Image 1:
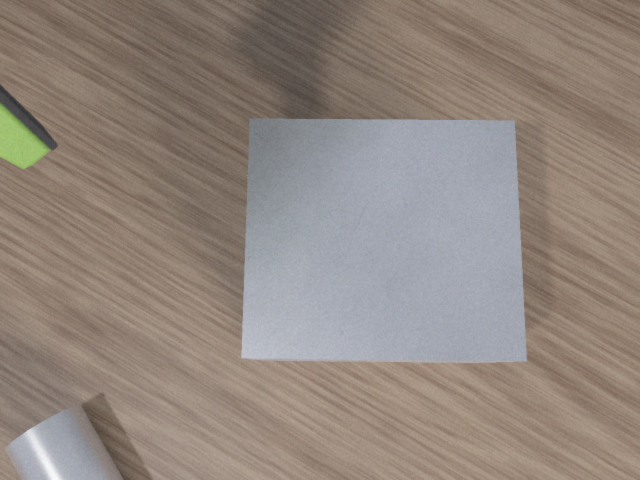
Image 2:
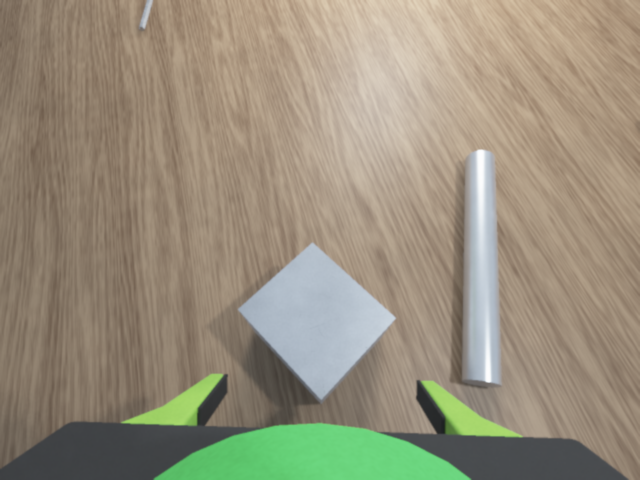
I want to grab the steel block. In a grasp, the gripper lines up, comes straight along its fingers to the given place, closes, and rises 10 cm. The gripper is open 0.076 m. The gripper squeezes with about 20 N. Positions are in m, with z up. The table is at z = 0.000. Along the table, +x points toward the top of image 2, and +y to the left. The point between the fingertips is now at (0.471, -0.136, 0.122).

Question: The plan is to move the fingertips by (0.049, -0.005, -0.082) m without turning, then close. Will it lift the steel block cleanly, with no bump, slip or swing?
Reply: No.
